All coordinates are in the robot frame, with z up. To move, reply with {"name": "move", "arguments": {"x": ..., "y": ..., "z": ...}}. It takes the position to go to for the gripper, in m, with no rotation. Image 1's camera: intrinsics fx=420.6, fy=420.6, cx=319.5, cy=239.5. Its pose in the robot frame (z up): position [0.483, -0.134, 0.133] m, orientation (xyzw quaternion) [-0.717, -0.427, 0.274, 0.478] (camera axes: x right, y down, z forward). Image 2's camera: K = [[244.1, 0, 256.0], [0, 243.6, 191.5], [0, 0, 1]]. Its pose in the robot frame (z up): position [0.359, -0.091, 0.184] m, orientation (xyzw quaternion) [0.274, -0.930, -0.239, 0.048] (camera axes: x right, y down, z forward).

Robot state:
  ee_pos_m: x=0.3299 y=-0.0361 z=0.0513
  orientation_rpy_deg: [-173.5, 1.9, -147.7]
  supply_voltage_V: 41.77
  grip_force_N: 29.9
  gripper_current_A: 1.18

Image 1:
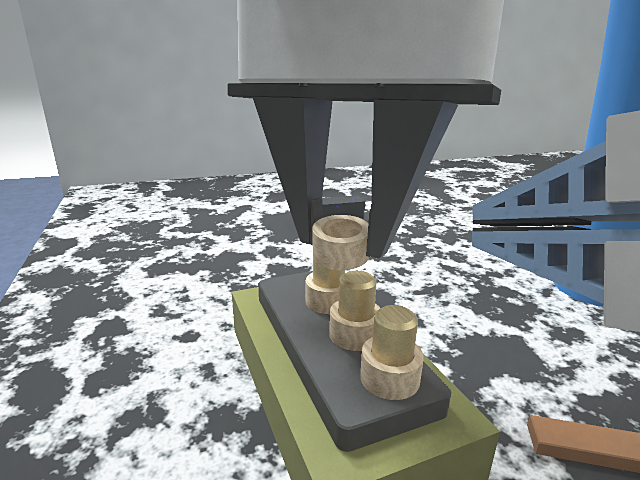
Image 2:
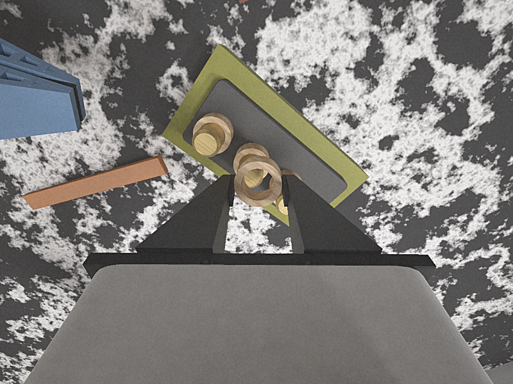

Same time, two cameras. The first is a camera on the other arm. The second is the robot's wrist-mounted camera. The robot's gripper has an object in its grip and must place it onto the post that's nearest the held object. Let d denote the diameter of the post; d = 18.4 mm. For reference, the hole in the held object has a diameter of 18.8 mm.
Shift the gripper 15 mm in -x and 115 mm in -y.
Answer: {"name": "move", "arguments": {"x": 0.3149, "y": -0.1511, "z": 0.0513}}
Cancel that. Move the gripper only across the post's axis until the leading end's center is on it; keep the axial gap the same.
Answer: {"name": "move", "arguments": {"x": 0.3327, "y": -0.0273, "z": 0.0513}}
